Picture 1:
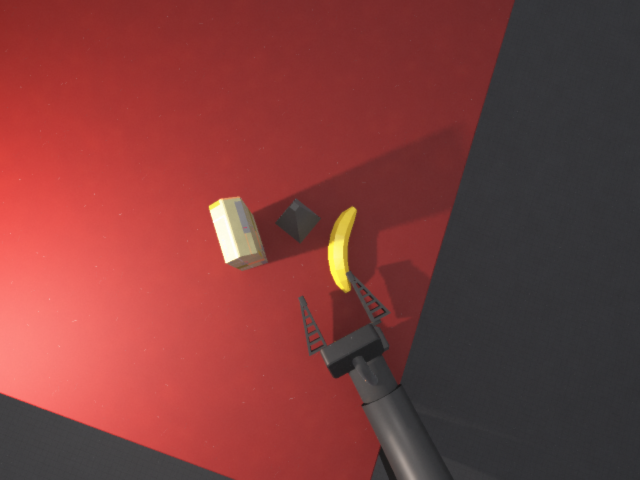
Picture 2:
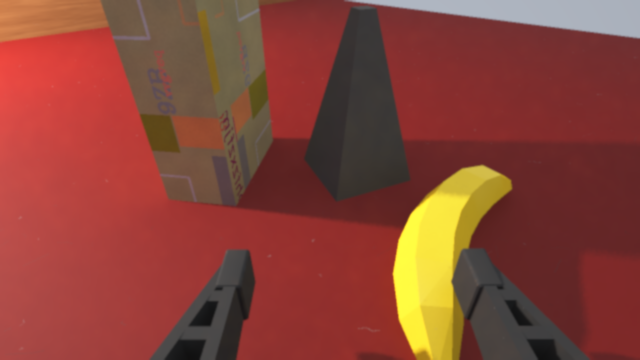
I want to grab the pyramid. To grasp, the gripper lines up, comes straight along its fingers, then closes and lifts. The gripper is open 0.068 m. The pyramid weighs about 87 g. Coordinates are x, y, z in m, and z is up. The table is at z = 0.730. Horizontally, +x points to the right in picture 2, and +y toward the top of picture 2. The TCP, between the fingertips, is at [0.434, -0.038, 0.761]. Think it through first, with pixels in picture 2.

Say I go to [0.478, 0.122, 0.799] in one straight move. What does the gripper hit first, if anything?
Path of the gripper's tip: [353, 265] to [403, 35]
Height above the table: 0.031 m to 0.069 m
After 0.112 m, a finger hits the pyramid at [330, 98].
Answer: The pyramid
